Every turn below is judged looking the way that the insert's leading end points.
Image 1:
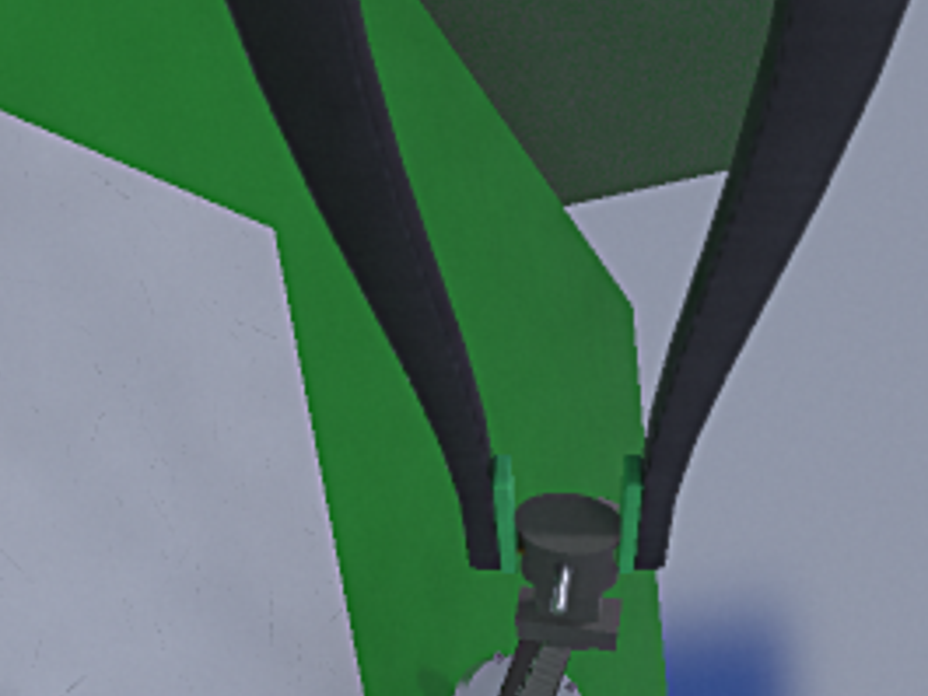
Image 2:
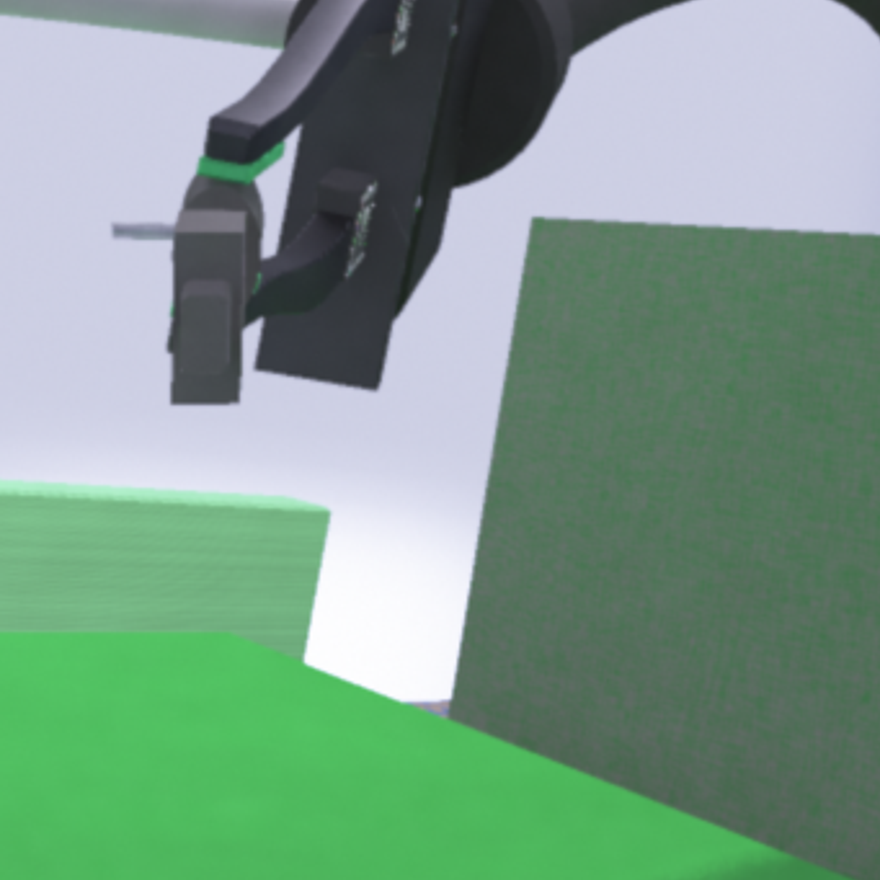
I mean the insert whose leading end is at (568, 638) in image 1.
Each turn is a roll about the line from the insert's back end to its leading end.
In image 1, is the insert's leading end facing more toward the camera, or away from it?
Away

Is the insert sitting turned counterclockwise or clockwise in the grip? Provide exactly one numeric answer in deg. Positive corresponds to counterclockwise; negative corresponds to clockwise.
-8
